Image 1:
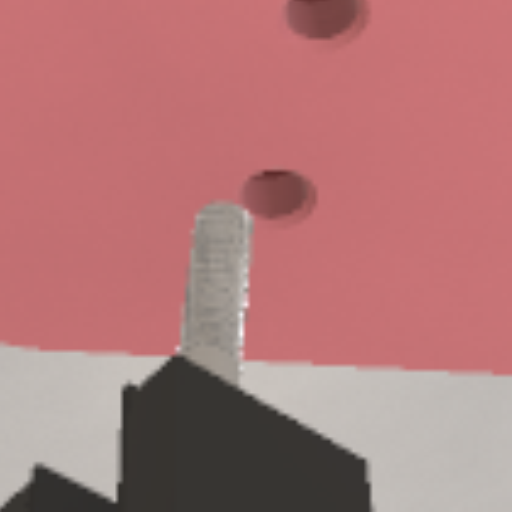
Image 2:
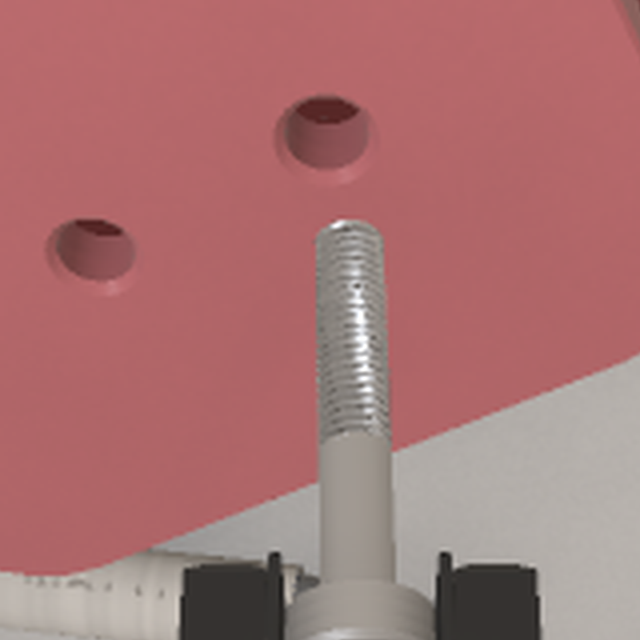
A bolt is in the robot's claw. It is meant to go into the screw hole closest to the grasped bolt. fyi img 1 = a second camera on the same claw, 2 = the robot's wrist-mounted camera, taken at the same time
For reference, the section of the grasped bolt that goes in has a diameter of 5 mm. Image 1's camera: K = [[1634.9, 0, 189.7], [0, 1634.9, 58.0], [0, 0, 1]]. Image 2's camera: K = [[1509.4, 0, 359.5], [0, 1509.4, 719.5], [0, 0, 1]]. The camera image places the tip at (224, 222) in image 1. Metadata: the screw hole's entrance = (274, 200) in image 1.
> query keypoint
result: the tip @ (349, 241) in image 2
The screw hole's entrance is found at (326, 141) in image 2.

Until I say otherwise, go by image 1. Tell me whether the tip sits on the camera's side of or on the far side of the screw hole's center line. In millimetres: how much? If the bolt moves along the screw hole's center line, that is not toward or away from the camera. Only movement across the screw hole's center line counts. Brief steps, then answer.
Image 1: tip at (224, 222), screw hole at (274, 200)
Image 2: tip at (349, 241), screw hole at (326, 141)
Let g be the gap along the axis, d the offset away from image 1's camera, and s the offset to the right in image 1
s ≈ -4.6 mm
In image 1 it looks 1.2 mm out along the axis: 0.7 g + 0.71 d + 0.02 s = 1.2
In image 2 it looks 6.6 mm out along the axis: 0.6 g - 0.59 d - 0.54 s = 6.6
Solving: g = 4.4 mm, d = -2.5 mm
=> Camera's side, 2.5 mm

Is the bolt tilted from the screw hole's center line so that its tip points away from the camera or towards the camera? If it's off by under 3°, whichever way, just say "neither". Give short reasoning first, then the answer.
Tip at (224, 222)
10 mm back along its center line: (215, 303)
If it were straight, that would be at (234, 311)
The difference has a component of 9.4 px towards the camera
At about 8.55 px/mm, that's 9.4 / 8.55 = 1.1 mm
Its rear end leans asin(1.1 / 10) = 6° that way, so its tip points away from the camera
=> Away

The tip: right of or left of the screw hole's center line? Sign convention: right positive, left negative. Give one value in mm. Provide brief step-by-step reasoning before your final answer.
Tip at (224, 222), screw hole at (274, 200)
Gap along the axis ≈ 4.4 mm
Pushed straight in, it lands at (219, 186)
Its miss has a component of 52.7 px left
Scale that way ≈ 11.53 px/mm
Offset = 52.7 / 11.53 = 4.6 mm
=> -4.6

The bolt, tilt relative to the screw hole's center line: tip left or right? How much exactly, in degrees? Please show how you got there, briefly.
Tip at (224, 222)
10 mm back along its center line: (215, 303)
If it were straight, that would be at (234, 311)
The difference has a component of 17.6 px left
At about 12.6 px/mm, that's 17.6 / 12.6 = 1.4 mm
Its rear end leans asin(1.4 / 10) = 8° that way, so its tip points right
=> Right, 8°
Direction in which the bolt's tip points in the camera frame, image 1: [0.09, -0.55, 0.83]
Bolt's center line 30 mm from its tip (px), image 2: (359, 624)
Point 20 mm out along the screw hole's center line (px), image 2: (322, 347)
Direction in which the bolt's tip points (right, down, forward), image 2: [-0.02, -0.93, 0.38]
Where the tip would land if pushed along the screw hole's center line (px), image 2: (349, 200)

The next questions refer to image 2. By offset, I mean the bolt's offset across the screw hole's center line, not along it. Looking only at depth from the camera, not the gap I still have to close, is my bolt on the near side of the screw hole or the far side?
It's on the far side.

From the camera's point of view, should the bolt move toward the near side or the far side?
Toward the near side.

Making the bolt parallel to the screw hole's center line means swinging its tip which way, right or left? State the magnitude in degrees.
Right, 2°

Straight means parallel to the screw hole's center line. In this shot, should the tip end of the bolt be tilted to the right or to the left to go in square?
It should be tilted to the right.
